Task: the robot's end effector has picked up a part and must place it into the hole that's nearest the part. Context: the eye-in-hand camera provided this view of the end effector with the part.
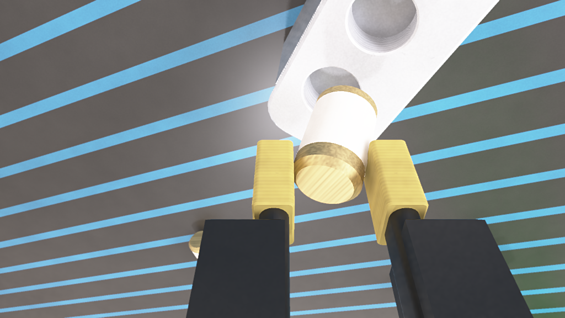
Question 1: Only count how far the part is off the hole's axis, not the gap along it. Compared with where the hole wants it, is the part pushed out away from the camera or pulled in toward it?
Pulled in
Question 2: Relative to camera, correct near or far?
Far
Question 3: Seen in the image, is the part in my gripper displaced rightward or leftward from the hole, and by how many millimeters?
Rightward, 6.5 mm
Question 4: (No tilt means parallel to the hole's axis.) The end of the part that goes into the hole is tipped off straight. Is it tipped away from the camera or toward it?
toward
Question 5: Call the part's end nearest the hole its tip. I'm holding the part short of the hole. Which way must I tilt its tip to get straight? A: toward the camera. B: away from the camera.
B
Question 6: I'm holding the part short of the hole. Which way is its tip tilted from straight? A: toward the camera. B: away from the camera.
A
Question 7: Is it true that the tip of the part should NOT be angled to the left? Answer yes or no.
no
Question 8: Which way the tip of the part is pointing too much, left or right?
It points too much to the right.
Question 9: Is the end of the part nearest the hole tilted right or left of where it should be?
right
